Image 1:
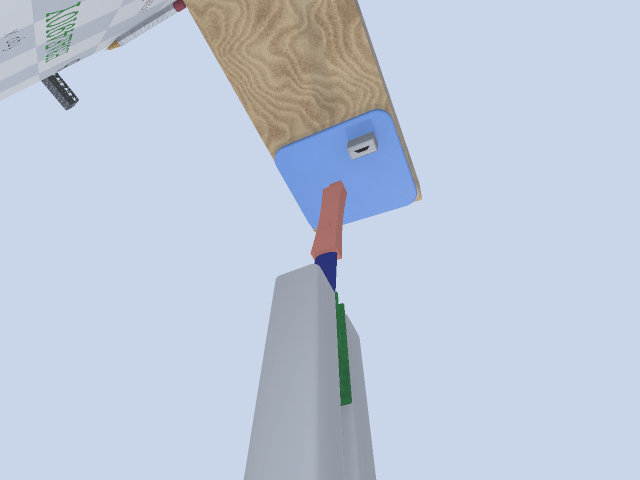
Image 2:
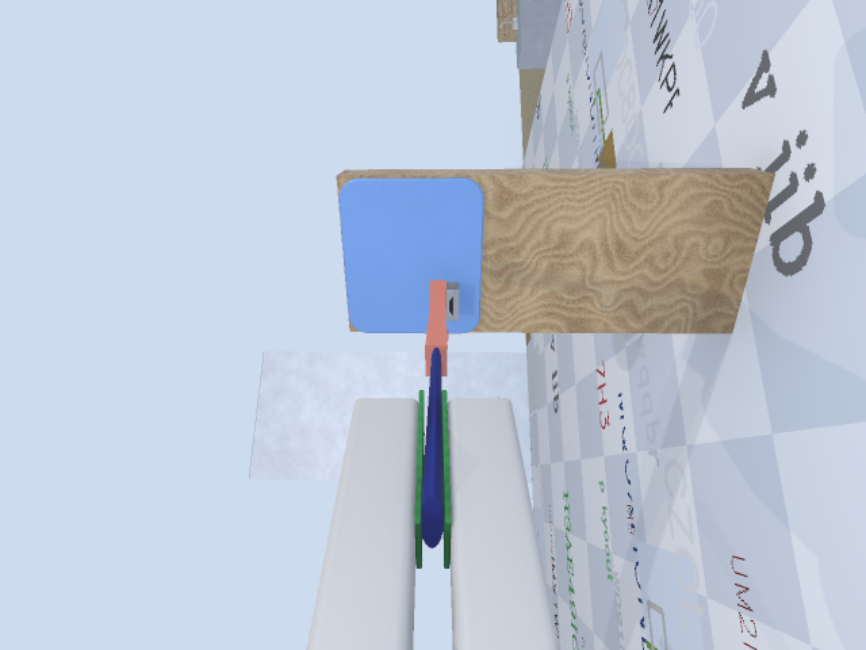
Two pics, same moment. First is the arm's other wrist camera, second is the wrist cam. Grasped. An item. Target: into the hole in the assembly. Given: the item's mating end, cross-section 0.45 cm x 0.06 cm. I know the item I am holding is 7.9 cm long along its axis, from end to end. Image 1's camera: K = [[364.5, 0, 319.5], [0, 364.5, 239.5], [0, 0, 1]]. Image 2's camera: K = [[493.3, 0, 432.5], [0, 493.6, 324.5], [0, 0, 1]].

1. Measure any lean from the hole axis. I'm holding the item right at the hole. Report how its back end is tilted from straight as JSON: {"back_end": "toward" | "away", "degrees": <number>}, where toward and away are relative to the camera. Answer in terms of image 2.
{"back_end": "away", "degrees": 2.0}
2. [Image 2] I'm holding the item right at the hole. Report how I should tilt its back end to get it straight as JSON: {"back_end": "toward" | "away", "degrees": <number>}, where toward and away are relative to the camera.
{"back_end": "toward", "degrees": 2.0}
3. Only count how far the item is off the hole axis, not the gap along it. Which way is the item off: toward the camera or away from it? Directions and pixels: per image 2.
Toward the camera, 10.6 mm.
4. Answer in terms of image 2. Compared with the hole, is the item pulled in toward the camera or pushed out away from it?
Pulled in
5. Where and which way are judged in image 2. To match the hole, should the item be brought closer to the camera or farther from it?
Farther
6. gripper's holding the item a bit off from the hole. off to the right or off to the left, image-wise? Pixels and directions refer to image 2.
to the left
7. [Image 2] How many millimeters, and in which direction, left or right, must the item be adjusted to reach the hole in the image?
3.7 mm, right
